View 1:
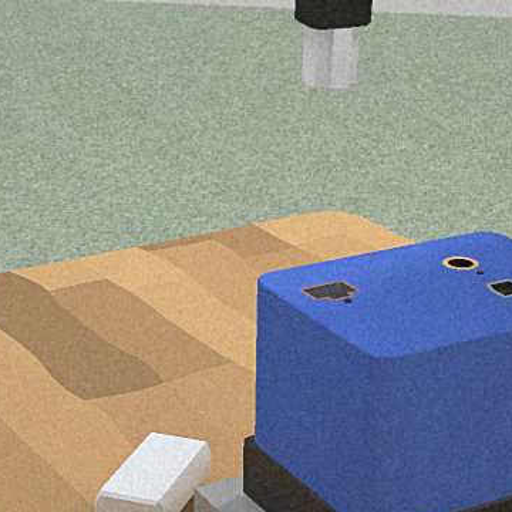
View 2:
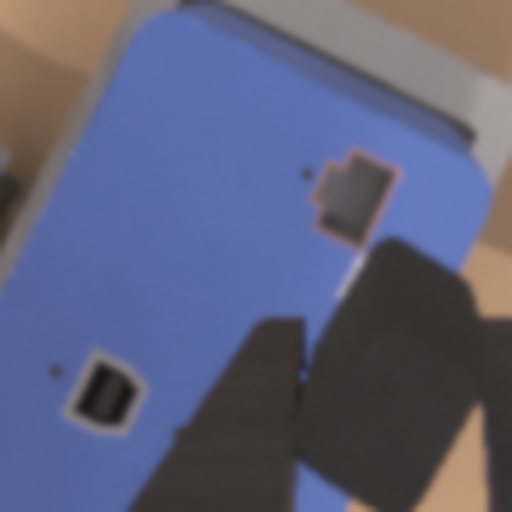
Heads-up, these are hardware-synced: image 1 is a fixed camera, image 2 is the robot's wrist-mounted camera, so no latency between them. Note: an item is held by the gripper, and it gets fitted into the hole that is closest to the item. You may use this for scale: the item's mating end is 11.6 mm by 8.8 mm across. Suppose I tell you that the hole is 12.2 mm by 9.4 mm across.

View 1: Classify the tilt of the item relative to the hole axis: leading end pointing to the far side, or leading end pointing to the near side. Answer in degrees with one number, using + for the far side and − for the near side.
+2
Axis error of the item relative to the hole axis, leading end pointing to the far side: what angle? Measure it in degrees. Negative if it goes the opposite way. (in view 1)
+2
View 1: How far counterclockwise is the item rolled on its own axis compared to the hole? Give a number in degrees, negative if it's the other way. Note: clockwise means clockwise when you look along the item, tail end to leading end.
-4
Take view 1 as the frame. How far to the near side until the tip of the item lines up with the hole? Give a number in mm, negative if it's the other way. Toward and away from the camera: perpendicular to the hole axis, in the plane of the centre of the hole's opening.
+3.2
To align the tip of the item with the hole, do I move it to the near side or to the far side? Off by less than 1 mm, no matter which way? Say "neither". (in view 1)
Near side
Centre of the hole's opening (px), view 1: (329, 290)
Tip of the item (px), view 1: (328, 83)
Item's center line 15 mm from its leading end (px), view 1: (332, 22)
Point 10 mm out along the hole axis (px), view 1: (330, 253)
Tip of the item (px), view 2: (392, 295)
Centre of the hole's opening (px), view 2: (357, 199)
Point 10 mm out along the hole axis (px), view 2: (358, 211)
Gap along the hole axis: 53.4 mm
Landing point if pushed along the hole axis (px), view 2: (379, 211)
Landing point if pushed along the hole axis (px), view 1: (321, 285)
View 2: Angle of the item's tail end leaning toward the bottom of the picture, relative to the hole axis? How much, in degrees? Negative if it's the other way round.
-1
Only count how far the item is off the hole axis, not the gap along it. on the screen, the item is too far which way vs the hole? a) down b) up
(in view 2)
a
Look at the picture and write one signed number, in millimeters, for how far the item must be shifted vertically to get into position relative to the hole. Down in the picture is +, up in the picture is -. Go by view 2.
-1.8 mm
